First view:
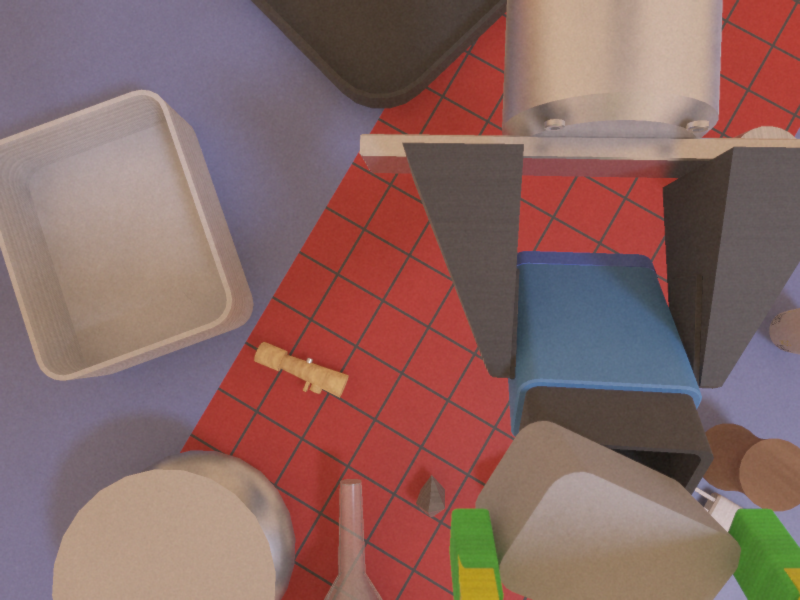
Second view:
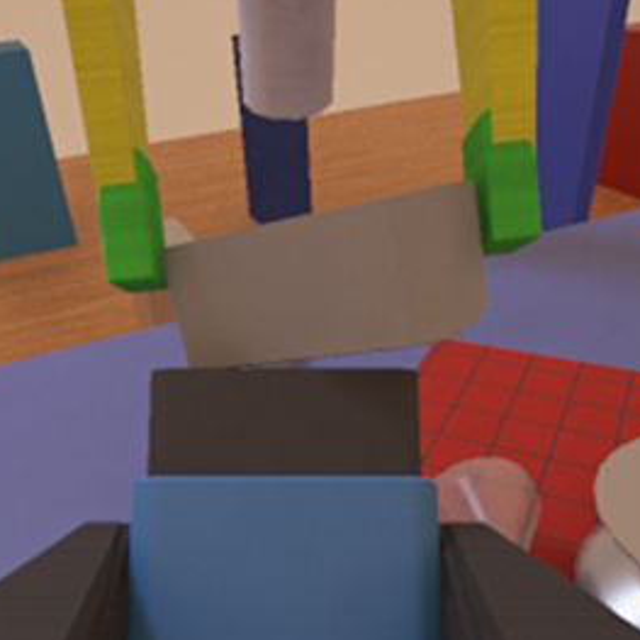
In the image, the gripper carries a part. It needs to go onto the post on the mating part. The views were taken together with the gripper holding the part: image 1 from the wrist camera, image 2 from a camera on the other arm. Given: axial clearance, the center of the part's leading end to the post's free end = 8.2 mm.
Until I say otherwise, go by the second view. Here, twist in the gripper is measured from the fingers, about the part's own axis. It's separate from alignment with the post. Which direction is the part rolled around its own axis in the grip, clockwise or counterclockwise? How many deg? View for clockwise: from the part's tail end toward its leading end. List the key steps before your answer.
Across its leading end, its midline runs from (220, 353) to (476, 321)
Square in the fingers, that would run from (199, 367) to (475, 309)
So it's rolled about 28° clockwise
Answer: 28° clockwise
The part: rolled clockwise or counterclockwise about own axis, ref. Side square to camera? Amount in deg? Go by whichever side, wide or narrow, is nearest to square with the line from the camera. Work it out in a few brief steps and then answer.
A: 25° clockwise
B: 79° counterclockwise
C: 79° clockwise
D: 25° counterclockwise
Across its leading end, its midline runs from (220, 353) to (476, 321)
Square to the camera, that would run from (200, 366) to (477, 310)
So it's rolled about 25° clockwise
Answer: A
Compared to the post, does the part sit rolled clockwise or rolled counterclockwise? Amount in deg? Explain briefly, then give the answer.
Across its leading end, its midline runs from (220, 353) to (476, 321)
Matched to the post, that would run from (198, 368) to (473, 308)
So it's rolled about 31° clockwise
Answer: 31° clockwise
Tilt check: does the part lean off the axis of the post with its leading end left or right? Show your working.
Leading end at (335, 338)
20 mm back along its center line: (312, 216)
If it were straight, that would be at (334, 227)
The difference has a component of 22.7 px left
At about 6.02 px/mm, that's 22.7 / 6.02 = 3.8 mm
Its tail end leans asin(3.8 / 20) = 11° that way, so its leading end points right
Answer: right
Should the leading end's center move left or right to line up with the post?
left
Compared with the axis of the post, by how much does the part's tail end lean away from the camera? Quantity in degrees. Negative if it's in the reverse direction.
-27
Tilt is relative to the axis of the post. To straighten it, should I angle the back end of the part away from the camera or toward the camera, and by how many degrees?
Away from the camera, 27 degrees
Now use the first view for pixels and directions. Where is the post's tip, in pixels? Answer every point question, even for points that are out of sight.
(612, 473)
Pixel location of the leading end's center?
(581, 502)
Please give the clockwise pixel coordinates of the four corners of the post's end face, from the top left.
(532, 440), (718, 451), (686, 503), (521, 491)
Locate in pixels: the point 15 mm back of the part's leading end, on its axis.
(611, 546)
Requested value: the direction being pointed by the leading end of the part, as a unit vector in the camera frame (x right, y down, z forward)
[-0.11, -0.28, 0.96]
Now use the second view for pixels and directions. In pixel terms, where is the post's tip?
(284, 387)
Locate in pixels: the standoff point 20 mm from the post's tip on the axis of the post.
(284, 272)
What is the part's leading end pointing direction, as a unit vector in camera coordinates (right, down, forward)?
[0.21, 0.94, 0.28]
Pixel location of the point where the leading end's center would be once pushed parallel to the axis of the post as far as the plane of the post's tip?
(336, 386)
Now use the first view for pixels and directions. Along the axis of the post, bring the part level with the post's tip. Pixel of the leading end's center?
(576, 470)
